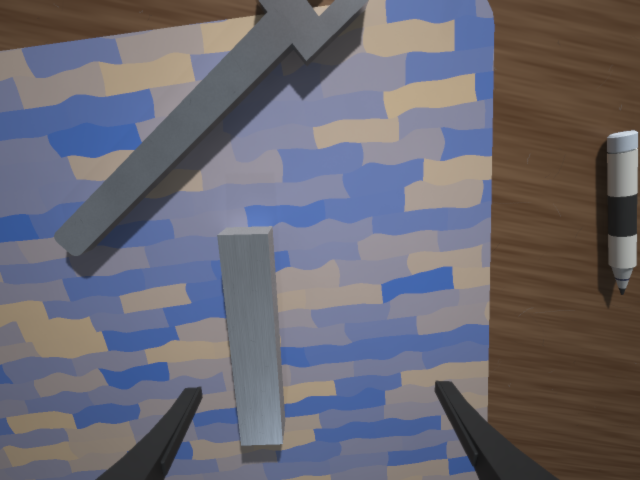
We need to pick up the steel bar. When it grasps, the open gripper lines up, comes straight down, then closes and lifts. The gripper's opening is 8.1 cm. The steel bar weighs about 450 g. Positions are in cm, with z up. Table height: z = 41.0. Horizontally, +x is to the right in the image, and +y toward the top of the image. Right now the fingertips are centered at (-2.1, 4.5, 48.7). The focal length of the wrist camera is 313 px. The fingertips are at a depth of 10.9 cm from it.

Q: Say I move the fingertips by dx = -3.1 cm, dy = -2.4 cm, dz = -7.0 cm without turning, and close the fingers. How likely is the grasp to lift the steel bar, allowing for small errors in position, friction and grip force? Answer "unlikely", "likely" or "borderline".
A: likely

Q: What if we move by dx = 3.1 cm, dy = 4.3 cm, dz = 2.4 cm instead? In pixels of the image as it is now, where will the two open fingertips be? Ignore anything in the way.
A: (282, 311) and (617, 303)

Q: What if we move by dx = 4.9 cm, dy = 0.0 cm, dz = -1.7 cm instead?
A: (338, 359) and (538, 354)
